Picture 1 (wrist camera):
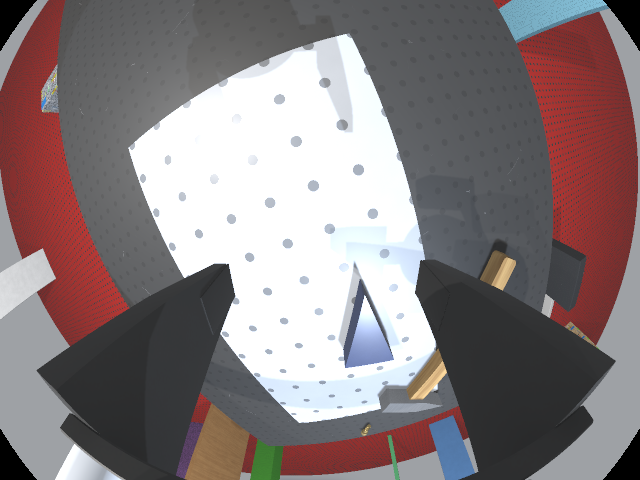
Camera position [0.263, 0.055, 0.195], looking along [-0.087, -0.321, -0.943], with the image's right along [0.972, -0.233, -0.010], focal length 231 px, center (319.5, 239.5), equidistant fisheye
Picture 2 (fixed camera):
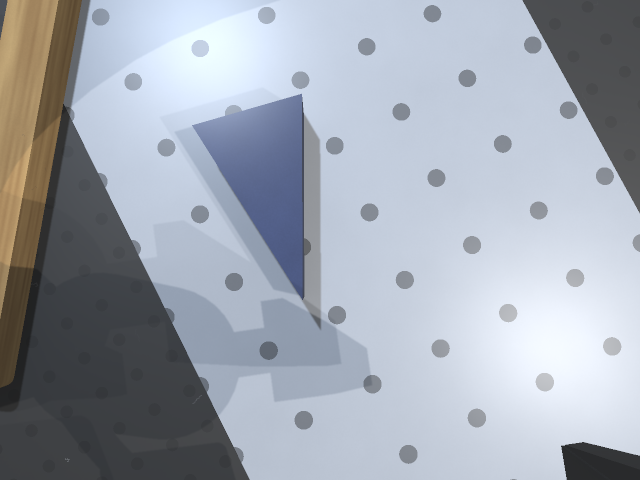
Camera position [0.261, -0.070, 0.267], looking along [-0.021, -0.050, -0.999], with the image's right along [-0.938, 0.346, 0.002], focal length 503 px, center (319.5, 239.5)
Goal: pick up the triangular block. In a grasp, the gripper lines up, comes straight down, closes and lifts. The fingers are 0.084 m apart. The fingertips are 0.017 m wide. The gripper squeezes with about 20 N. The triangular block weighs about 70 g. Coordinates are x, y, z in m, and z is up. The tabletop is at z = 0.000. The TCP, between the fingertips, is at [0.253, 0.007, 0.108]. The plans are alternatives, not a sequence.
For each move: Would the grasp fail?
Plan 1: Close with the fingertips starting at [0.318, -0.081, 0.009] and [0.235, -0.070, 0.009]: No.
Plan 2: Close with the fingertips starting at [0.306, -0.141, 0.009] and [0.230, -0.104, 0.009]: No.
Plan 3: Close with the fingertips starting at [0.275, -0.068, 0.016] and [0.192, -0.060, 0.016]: Yes.
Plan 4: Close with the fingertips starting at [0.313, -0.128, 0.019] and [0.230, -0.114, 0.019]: No.
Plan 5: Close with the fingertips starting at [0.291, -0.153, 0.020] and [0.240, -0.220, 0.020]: Yes.
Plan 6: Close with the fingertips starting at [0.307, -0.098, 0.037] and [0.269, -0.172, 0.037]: Yes.
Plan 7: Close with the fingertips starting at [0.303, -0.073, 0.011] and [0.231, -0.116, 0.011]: No.
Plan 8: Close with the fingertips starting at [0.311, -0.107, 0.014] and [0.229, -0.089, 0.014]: No.
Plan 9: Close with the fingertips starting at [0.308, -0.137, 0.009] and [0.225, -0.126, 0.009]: No.
